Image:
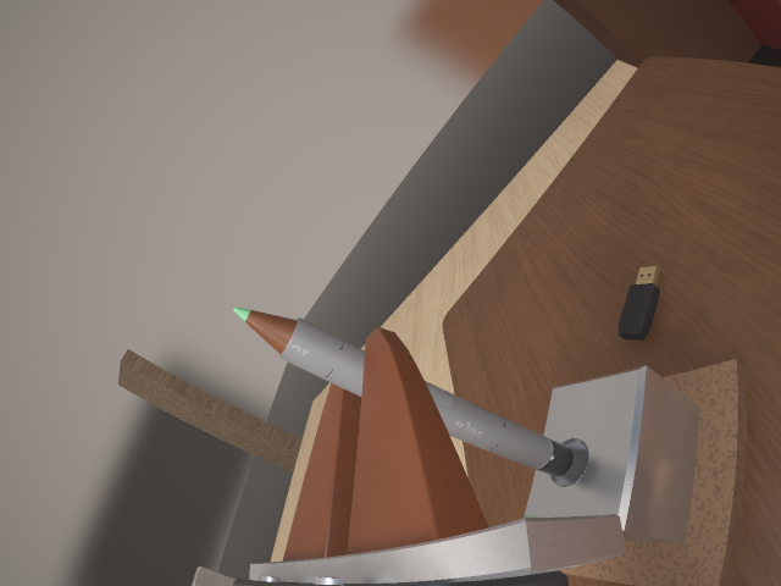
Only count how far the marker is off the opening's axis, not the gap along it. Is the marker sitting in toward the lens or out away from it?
out

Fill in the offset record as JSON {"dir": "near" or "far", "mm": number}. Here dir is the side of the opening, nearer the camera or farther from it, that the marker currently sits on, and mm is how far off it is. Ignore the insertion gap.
{"dir": "far", "mm": 1.8}

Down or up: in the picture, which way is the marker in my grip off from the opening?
down

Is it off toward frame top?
No

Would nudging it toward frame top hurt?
No
